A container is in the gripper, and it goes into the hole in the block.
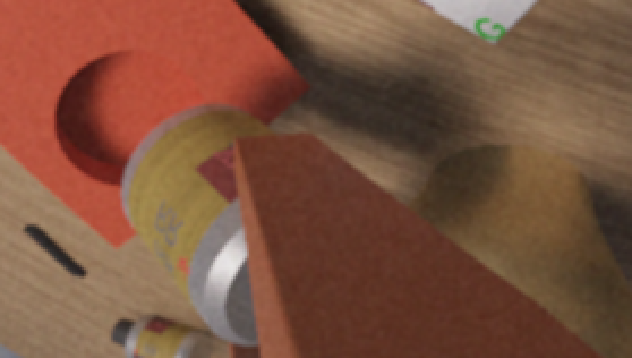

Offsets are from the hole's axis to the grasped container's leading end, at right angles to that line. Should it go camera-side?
Yes.
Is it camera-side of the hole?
No.
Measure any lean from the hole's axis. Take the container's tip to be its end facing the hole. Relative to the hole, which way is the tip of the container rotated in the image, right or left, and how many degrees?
Left, 16 degrees
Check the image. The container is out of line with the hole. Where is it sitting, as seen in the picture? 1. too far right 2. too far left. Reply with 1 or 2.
1
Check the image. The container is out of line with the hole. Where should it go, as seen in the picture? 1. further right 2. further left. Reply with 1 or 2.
2
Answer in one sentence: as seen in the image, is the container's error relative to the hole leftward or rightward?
Its error is rightward.
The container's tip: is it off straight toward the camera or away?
Toward, by 8°.
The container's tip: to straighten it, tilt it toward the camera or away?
Away, by 8°.
